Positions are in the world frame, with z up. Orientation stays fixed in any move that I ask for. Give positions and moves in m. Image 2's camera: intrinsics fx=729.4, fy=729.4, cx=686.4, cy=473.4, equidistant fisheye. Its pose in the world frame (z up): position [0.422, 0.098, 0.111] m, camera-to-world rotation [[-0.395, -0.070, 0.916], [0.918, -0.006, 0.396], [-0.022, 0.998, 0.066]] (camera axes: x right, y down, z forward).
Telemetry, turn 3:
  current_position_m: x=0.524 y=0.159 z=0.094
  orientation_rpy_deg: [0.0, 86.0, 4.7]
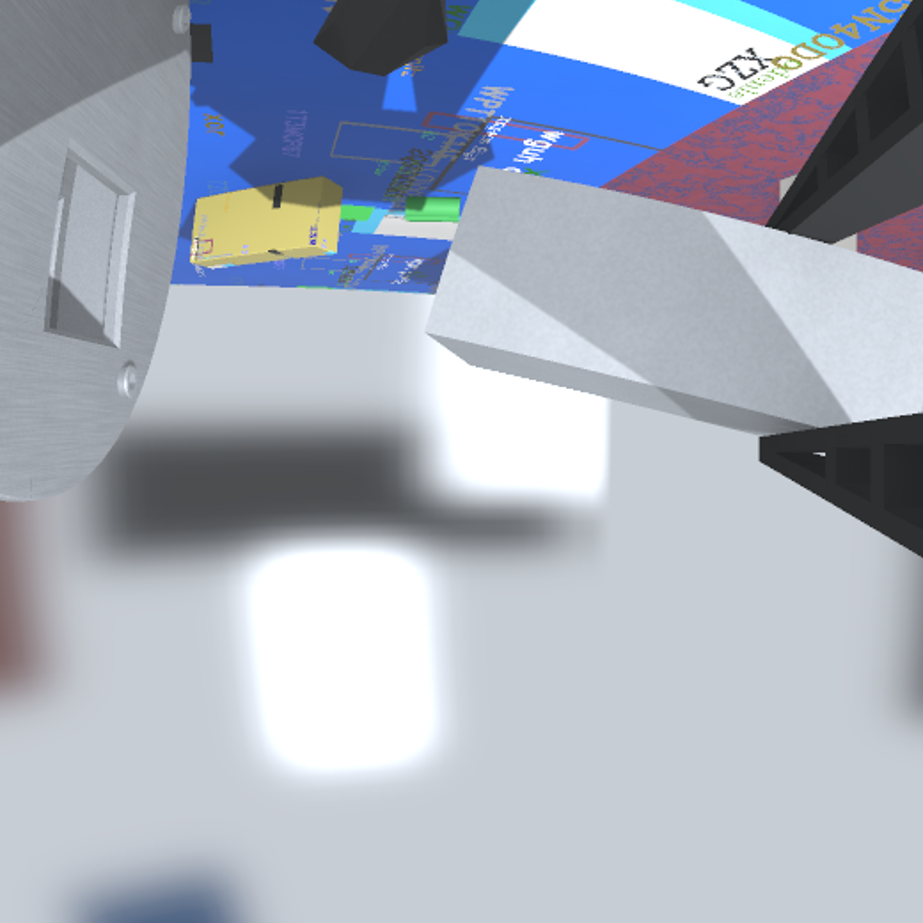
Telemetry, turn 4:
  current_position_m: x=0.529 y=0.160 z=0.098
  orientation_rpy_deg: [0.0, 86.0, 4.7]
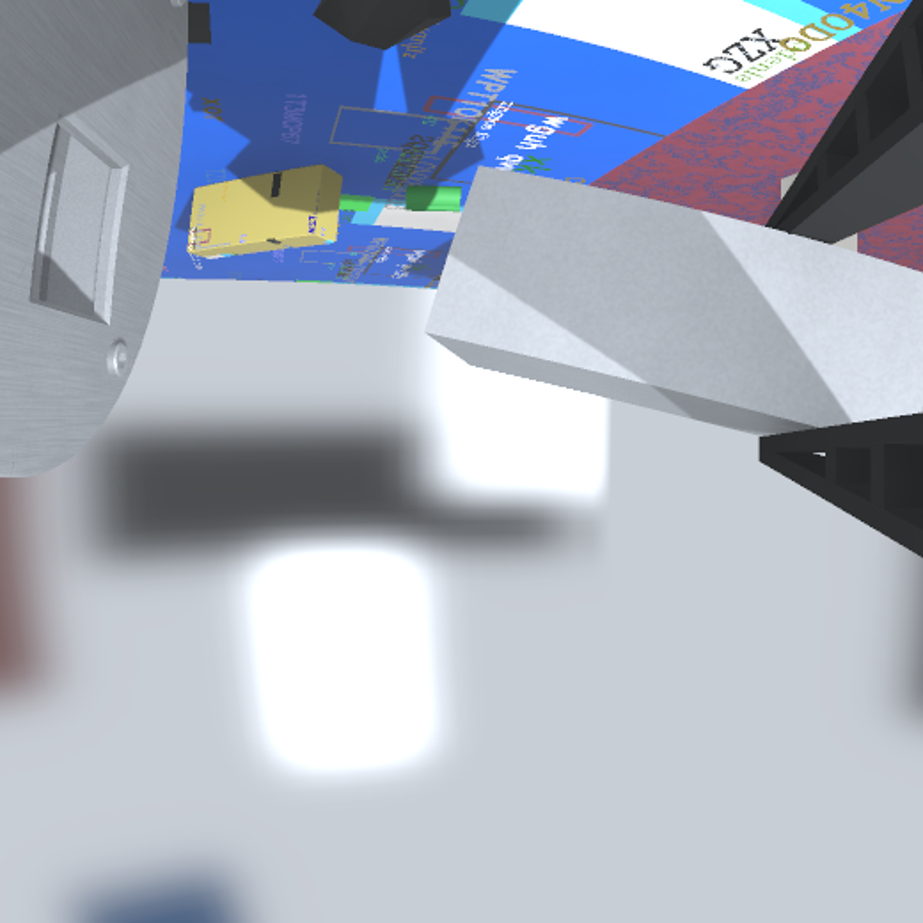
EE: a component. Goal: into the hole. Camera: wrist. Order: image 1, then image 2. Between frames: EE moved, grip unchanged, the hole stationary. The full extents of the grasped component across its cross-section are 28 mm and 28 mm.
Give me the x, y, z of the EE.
x=0.529 y=0.160 z=0.098
